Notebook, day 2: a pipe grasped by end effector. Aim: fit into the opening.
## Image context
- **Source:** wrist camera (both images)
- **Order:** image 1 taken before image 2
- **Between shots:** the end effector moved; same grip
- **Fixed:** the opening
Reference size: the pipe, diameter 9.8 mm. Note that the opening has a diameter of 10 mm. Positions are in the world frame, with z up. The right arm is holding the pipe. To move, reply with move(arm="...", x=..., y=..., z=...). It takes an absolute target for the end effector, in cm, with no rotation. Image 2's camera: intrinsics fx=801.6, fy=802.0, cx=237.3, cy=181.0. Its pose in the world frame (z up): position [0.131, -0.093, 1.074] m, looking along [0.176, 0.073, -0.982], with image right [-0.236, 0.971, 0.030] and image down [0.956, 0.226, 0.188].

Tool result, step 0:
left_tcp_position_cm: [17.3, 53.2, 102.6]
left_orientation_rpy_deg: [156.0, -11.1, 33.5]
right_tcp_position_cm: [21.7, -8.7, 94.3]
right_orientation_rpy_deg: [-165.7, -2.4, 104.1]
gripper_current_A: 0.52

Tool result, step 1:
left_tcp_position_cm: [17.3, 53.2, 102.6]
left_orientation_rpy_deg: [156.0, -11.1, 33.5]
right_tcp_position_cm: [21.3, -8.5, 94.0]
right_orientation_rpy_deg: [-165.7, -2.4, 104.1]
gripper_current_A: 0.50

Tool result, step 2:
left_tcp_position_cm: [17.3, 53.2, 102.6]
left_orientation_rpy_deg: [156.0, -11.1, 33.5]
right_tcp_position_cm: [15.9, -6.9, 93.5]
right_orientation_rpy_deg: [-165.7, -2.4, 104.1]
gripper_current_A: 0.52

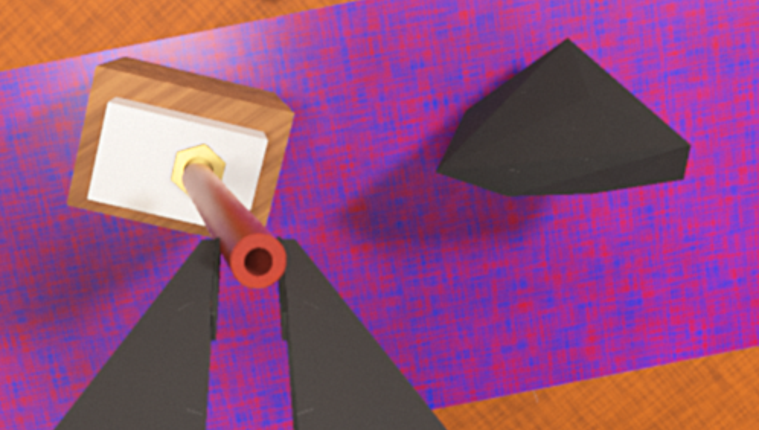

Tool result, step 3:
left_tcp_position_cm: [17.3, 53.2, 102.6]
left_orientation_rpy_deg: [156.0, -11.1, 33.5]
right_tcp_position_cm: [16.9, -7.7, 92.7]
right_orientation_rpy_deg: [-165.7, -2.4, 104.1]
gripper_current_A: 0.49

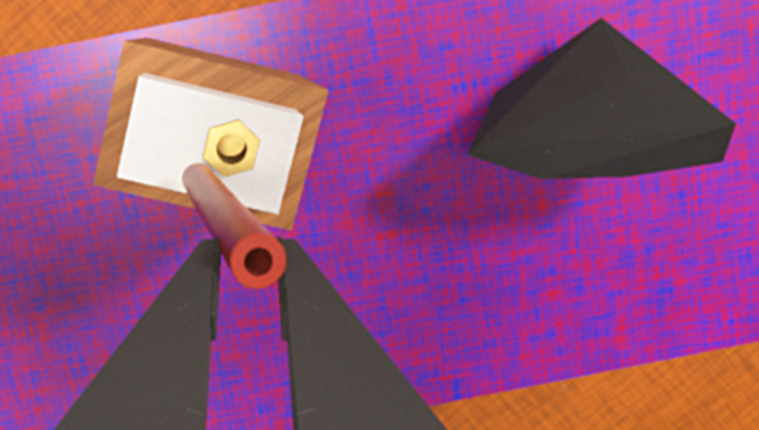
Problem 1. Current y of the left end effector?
53.2 cm
